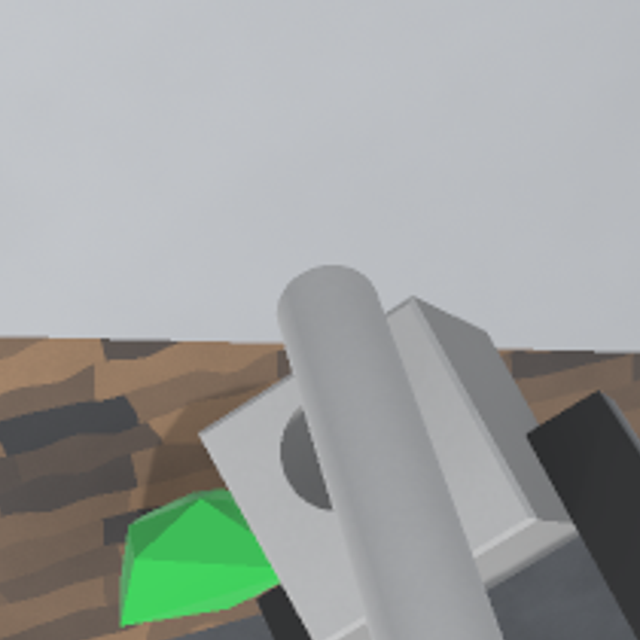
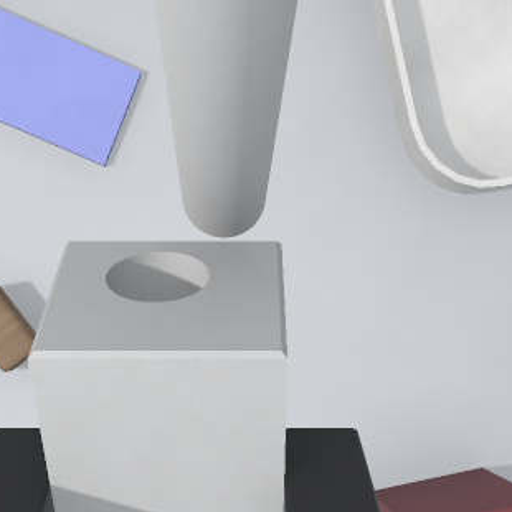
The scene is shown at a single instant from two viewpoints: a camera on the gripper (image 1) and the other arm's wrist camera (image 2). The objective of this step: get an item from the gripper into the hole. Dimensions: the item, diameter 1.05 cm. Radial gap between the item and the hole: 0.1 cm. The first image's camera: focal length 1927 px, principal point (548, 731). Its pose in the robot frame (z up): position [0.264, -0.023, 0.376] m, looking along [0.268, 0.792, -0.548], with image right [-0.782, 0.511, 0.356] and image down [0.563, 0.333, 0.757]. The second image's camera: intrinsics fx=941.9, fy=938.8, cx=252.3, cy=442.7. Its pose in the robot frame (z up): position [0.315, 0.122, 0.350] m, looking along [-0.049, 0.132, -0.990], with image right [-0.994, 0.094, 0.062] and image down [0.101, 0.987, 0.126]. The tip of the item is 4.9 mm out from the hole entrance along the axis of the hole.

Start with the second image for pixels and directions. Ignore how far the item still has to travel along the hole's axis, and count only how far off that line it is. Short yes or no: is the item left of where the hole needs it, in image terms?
No
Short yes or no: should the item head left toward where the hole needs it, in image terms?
Yes
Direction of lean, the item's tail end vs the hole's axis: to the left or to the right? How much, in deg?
left, 1°
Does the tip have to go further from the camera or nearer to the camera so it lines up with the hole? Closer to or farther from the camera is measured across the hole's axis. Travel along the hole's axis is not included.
nearer
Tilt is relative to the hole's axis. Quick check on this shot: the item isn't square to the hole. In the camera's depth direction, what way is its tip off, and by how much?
Away from the camera, 49°
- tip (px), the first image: (328, 310)
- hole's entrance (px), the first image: (336, 451)
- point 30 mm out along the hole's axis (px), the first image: (229, 432)
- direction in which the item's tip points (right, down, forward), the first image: [-0.26, -0.70, 0.67]
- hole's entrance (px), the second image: (157, 275)
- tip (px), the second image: (223, 196)
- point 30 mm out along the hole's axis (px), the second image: (138, 8)
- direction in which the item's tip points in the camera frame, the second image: [-0.03, 0.04, 1.00]
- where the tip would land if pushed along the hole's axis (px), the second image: (224, 232)
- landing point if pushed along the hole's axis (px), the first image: (343, 316)
